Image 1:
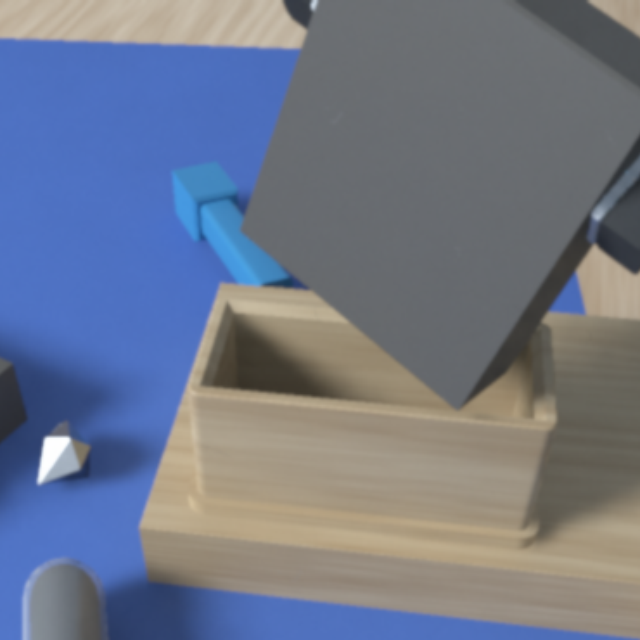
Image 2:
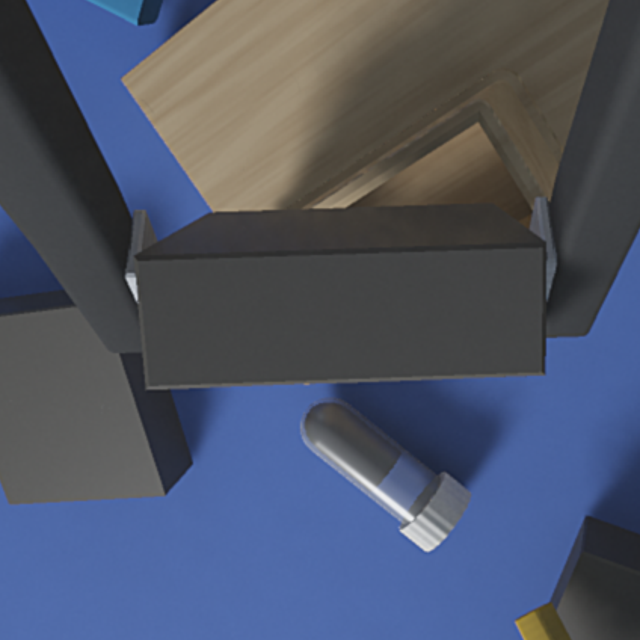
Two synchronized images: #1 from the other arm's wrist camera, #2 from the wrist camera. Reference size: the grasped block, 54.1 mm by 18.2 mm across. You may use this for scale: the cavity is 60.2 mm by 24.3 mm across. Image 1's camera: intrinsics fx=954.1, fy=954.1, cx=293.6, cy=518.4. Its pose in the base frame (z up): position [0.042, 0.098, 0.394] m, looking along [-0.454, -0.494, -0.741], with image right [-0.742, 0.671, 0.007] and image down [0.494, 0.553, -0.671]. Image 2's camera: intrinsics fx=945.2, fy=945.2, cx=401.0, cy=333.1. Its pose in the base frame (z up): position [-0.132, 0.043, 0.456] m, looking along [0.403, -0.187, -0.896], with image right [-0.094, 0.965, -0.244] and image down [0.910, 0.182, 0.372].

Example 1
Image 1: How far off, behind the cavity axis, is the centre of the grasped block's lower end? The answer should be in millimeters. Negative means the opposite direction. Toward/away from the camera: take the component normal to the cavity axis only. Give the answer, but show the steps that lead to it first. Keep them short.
Image 1: leading end at (371, 304), cavity at (376, 356)
Image 2: leading end at (353, 254), cavity at (384, 254)
Let g be the gap along the axis, d the offset away from image 1's camera, and s the offset to the right in image 1
s ≈ -1.7 mm
In image 1 it looks 9.5 mm out along the axis: 0.79 g + 0.61 d = 9.5
In image 2 it looks -4.6 mm across the axis (right is positive): -0.97 d + 0.25 s = -4.6
Solving: g = 8.7 mm, d = 4.3 mm
So: +4.3
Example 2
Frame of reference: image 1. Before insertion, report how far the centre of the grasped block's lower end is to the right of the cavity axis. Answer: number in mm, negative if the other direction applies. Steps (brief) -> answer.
Leading end at (371, 304), cavity at (376, 356)
Gap along the axis ≈ 8.7 mm
Pushed straight in, it lands at (368, 341)
Its miss has a component of 8.7 px to the left
Scale that way ≈ 5.16 px/mm
Offset = 8.7 / 5.16 = 1.7 mm
So: -1.7
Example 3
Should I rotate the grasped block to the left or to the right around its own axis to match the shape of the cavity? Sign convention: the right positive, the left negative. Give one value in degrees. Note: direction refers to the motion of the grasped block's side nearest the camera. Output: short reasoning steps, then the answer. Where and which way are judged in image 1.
Across its leading end, its midline runs from (271, 222) to (478, 391)
Matched to the cavity, that would run from (239, 254) to (498, 351)
So it's rolled about 32° to the left
So: +32
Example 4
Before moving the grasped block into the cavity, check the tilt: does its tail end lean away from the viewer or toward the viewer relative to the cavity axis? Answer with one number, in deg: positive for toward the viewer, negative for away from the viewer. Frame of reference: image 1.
+1
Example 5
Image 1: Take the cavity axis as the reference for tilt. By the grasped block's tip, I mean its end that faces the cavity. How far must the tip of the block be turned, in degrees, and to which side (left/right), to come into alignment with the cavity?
18 degrees, right
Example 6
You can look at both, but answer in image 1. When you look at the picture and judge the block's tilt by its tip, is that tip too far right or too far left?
The tip is too far left.
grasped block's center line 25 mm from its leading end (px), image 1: (427, 192)
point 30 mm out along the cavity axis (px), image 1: (388, 214)
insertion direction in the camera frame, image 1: [-0.01, 0.67, 0.74]
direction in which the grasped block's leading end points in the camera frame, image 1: [-0.32, 0.59, 0.74]
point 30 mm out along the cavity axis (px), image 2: (340, 305)
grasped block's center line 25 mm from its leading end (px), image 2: (350, 275)
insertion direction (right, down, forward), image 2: [0.24, -0.37, 0.90]
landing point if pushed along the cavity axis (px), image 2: (366, 241)
